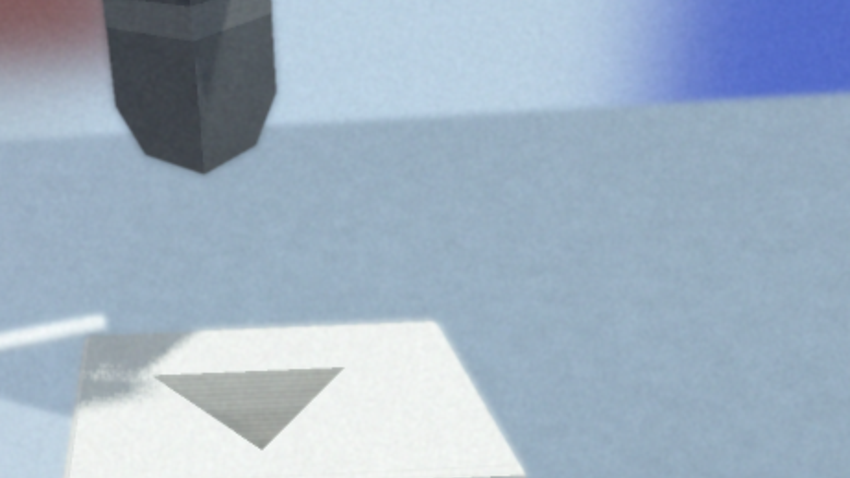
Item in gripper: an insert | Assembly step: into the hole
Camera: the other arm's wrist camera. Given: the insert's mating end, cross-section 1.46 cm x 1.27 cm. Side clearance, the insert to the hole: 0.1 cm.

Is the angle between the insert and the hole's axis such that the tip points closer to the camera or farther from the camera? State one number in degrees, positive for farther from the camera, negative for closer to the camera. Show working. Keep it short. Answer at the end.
If it were straight, the insert would be seen about 76° from end-on
It's seen about 76° from end-on
Its tail end leans 76 - 76 = 0°
Final answer: 0

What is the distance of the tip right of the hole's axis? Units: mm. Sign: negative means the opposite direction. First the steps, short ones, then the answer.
Tip at (201, 158), hole at (252, 395)
Gap along the axis ≈ 19.6 mm
Pushed straight in, it lands at (208, 364)
Its miss has a component of 43.5 px left
Scale that way ≈ 10.97 px/mm
Offset = 43.5 / 10.97 = 4.0 mm
Final answer: -4.0

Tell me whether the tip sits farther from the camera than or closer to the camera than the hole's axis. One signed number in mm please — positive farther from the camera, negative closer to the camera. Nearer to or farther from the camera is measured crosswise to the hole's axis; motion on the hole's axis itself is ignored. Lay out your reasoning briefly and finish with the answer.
Tip at (201, 158), hole at (252, 395)
Gap along the axis ≈ 19.6 mm
Pushed straight in, it lands at (208, 364)
Its miss has a component of 31.7 px farther from the camera
Scale that way ≈ 4.57 px/mm
Offset = 31.7 / 4.57 = 6.9 mm
Final answer: 6.9

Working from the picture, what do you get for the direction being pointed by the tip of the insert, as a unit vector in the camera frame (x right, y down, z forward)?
[0.07, 0.92, 0.39]

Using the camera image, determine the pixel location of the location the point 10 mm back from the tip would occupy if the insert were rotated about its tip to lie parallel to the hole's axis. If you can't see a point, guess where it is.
(198, 41)
